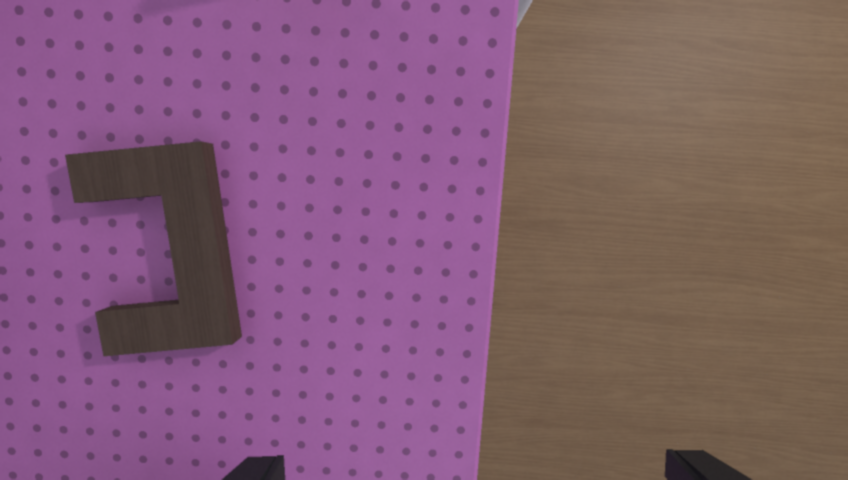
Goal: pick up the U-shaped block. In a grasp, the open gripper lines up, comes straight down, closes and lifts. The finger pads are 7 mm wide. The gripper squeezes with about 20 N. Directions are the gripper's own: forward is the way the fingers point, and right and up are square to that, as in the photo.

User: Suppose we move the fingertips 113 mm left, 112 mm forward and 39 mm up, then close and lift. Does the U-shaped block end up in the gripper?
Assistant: Yes
